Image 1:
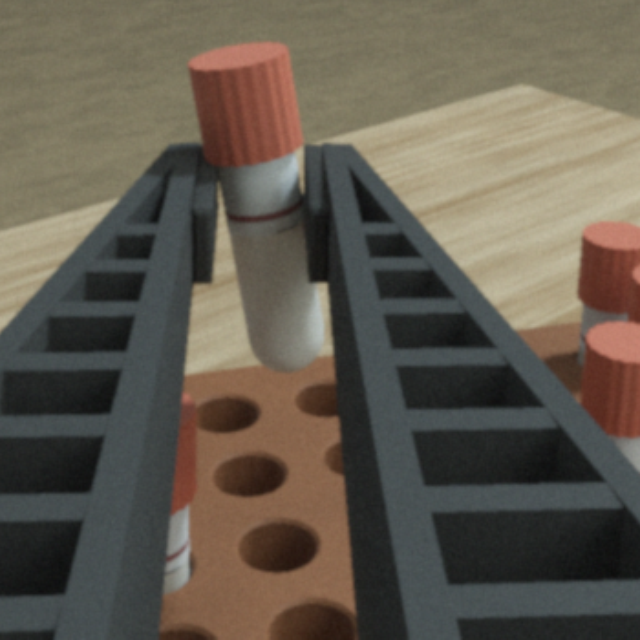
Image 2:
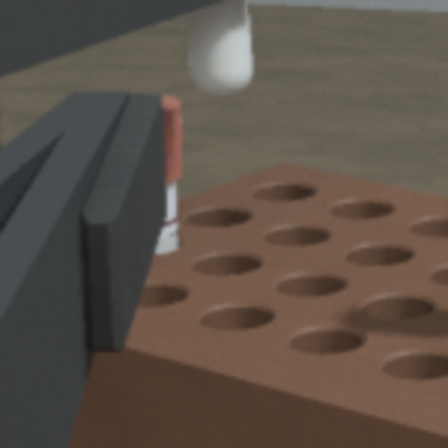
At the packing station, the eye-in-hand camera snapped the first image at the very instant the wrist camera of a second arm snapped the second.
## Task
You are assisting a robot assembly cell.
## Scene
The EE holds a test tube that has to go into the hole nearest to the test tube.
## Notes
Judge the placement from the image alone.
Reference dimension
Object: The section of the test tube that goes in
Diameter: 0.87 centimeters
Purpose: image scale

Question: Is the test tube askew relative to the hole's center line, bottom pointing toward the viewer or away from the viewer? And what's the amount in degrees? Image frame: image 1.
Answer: 2° toward
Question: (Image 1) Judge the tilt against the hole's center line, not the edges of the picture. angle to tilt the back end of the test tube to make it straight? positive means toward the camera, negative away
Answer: +2°
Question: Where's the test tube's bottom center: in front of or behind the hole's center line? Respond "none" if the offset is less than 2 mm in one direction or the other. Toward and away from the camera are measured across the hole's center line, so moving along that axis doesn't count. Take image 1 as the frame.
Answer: none
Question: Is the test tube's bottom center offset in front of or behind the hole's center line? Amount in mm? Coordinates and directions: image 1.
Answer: 1 mm in front
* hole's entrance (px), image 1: (277, 544)
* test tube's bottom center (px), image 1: (292, 367)
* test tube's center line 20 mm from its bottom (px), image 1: (263, 205)
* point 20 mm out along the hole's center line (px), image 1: (279, 399)
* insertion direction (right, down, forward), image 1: [-0.03, 0.95, 0.30]
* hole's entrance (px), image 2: (226, 263)
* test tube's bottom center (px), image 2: (223, 99)
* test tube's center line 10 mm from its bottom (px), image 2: (217, 28)
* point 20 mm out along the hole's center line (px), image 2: (223, 128)
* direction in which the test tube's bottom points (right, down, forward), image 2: [0.07, 1.00, 0.07]
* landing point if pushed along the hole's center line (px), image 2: (227, 267)
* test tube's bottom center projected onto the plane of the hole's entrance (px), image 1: (289, 548)
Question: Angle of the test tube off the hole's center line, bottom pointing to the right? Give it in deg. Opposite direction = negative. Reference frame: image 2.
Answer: 3
